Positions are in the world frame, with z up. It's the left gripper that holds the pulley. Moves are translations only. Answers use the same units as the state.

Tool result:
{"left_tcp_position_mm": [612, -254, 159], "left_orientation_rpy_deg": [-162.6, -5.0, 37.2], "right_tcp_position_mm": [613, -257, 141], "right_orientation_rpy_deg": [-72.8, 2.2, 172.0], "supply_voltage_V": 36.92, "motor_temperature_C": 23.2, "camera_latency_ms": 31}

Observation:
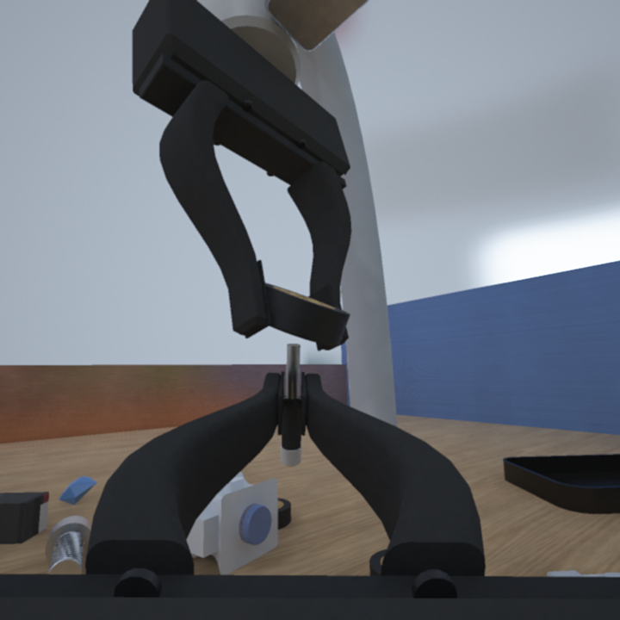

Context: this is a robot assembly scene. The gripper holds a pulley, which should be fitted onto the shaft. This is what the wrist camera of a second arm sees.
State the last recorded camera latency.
31 ms
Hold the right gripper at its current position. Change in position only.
[0, 0, 0]
